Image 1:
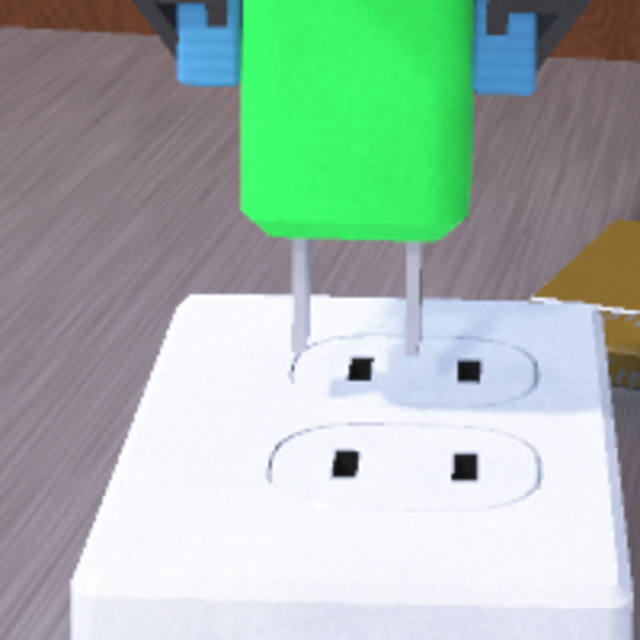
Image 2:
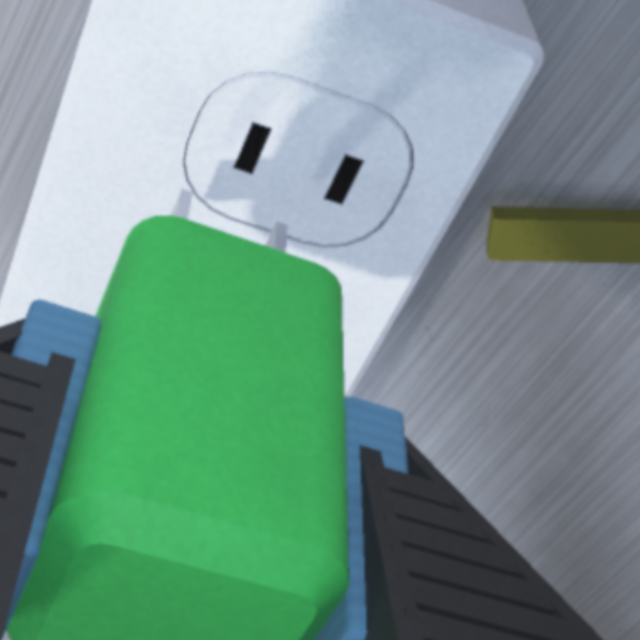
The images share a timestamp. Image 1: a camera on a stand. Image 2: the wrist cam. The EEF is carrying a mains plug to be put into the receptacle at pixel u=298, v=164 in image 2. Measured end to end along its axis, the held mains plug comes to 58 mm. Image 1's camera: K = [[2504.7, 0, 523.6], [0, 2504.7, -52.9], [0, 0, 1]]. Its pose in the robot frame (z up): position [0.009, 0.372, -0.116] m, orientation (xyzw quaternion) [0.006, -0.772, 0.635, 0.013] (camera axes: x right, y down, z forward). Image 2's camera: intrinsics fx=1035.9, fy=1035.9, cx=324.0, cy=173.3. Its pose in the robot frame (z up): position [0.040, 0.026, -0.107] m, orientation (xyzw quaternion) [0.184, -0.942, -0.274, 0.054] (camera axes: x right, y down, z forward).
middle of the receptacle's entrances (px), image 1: (415, 369)
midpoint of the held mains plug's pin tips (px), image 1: (356, 347)
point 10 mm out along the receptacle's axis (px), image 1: (416, 288)
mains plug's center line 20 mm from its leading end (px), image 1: (359, 177)
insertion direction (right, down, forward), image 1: [-0.03, 0.98, 0.19]
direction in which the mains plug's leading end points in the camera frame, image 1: [-0.03, 0.98, 0.19]
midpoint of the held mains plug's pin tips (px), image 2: (226, 223)
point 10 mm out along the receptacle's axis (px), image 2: (296, 207)
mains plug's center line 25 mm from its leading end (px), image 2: (208, 358)
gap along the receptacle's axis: 5.8 mm
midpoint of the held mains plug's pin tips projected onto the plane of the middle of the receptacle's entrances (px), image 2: (230, 198)
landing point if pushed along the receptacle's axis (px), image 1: (356, 395)
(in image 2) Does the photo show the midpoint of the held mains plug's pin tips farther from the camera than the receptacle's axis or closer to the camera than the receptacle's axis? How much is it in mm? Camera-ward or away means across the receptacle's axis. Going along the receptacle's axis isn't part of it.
6.3 mm farther
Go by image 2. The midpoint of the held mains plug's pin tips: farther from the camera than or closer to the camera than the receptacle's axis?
farther
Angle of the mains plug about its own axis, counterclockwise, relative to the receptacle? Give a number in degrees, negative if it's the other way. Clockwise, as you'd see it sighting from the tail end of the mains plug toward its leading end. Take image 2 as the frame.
-1
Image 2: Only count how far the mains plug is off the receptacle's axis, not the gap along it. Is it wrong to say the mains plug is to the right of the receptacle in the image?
Yes
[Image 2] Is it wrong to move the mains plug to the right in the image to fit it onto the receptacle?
No
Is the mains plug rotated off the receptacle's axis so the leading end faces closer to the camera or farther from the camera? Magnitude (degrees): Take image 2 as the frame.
0°
